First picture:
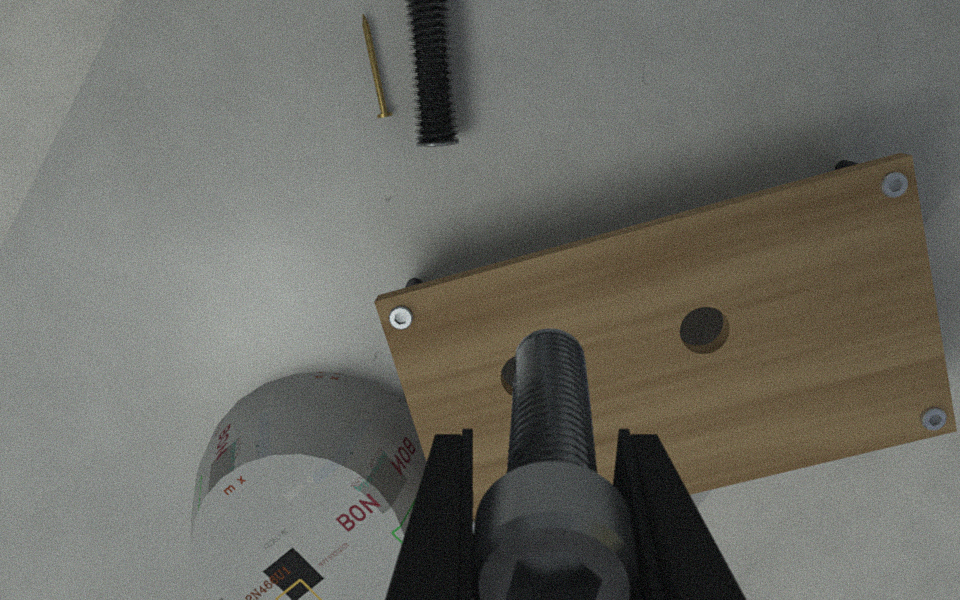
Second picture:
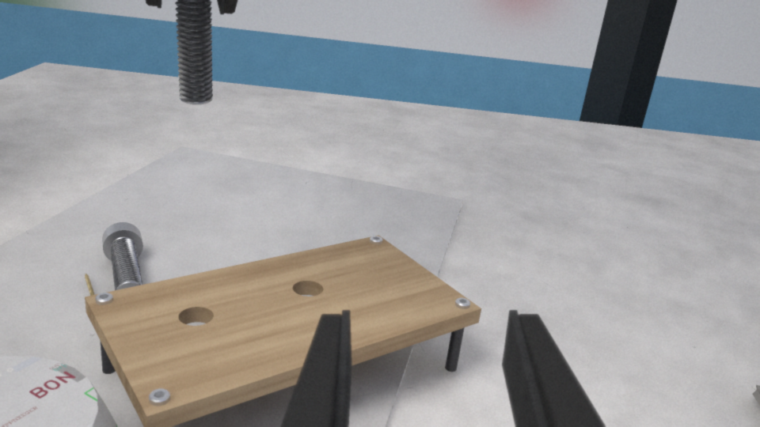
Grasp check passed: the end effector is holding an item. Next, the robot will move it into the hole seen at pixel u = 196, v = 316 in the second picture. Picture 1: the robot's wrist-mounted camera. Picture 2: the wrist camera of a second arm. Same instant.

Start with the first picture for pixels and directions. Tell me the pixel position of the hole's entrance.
(524, 376)
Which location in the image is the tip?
(550, 359)
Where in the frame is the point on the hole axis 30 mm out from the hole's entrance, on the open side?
(526, 423)
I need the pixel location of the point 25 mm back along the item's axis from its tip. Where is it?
(551, 439)
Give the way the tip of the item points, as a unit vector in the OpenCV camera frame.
[0.07, -0.39, 0.92]
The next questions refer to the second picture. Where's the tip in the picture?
(196, 98)
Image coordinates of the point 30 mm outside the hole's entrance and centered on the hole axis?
(195, 242)
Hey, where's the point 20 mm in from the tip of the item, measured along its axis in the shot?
(194, 44)
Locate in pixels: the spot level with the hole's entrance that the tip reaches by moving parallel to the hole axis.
(197, 275)
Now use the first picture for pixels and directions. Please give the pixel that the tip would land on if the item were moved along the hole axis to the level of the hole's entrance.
(538, 263)
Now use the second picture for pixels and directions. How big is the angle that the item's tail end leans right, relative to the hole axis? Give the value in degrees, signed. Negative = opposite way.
-1
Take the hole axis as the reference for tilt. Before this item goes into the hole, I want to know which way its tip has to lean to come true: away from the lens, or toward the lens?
Toward the lens
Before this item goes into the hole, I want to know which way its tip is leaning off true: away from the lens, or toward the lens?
Away from the lens
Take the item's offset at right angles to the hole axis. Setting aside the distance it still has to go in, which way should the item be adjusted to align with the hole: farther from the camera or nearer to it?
Nearer
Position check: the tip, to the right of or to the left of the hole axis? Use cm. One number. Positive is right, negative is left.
0.04
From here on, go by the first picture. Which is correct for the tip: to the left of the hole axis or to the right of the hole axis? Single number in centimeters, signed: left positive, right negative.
-0.53
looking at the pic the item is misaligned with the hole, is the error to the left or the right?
to the right
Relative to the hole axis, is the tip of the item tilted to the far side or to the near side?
near side
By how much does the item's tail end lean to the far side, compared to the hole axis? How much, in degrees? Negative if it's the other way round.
7
